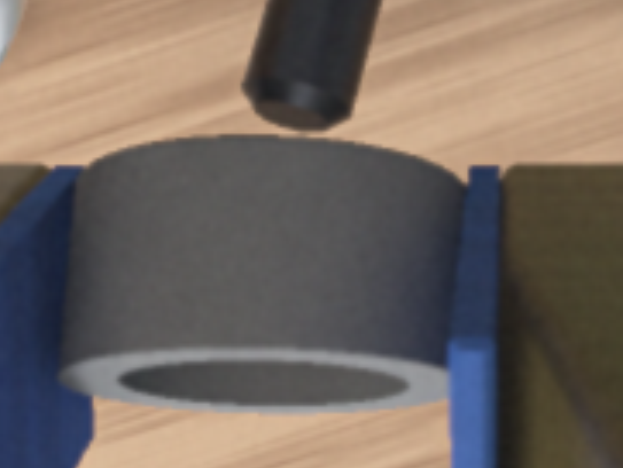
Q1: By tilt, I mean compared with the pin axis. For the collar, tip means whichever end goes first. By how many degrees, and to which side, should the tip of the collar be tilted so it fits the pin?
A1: 12° to the right
